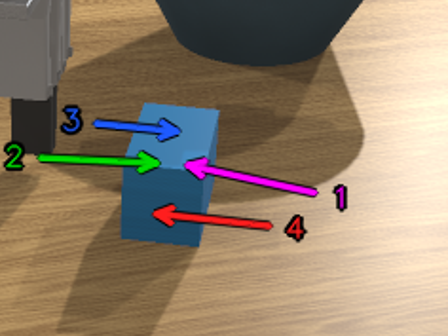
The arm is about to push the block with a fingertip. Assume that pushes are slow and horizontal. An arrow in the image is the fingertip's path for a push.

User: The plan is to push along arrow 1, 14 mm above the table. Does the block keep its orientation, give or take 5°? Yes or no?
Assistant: No
